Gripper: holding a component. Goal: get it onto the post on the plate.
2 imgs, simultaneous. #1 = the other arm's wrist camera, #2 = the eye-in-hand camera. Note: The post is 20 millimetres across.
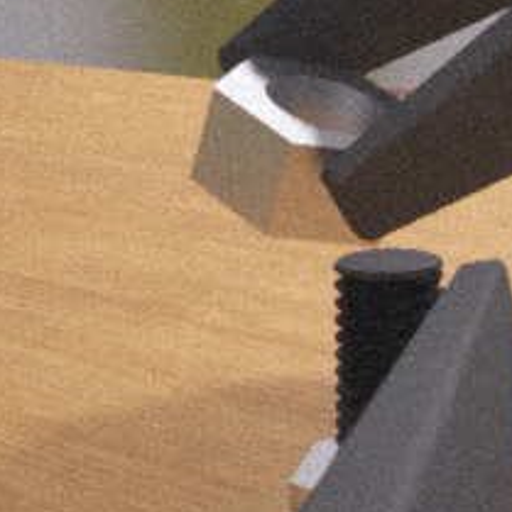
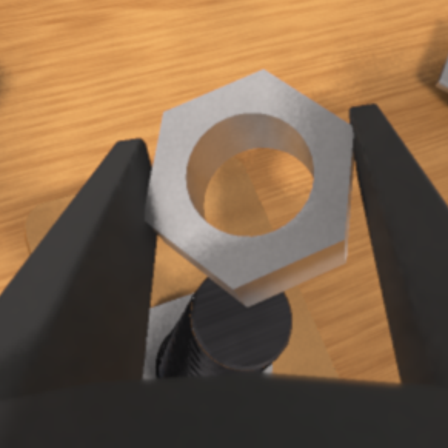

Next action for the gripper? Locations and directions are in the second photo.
Tilt the component's tail end 21° to the right and 8° toward the top of the picture, pivoting on its bottom. Shift the component 16 mm toward the bottom of the picture. Then push it straight on.
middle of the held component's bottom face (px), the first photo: (301, 192)
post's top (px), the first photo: (389, 259)
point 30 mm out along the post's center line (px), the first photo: (388, 93)
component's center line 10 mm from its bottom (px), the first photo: (316, 141)
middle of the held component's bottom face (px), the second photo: (261, 202)
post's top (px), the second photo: (243, 314)
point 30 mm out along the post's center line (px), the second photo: (290, 256)
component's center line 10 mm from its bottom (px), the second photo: (254, 185)
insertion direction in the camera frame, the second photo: [-0.25, 0.54, 0.80]
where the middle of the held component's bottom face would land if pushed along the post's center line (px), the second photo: (243, 231)
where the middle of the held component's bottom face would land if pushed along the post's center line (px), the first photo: (302, 271)

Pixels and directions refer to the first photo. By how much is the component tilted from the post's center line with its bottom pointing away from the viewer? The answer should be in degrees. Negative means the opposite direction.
16

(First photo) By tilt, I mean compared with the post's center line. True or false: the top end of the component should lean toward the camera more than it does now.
False

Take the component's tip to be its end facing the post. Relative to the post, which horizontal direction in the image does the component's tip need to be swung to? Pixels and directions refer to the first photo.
Right

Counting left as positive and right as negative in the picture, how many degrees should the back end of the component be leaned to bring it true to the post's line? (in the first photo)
16°
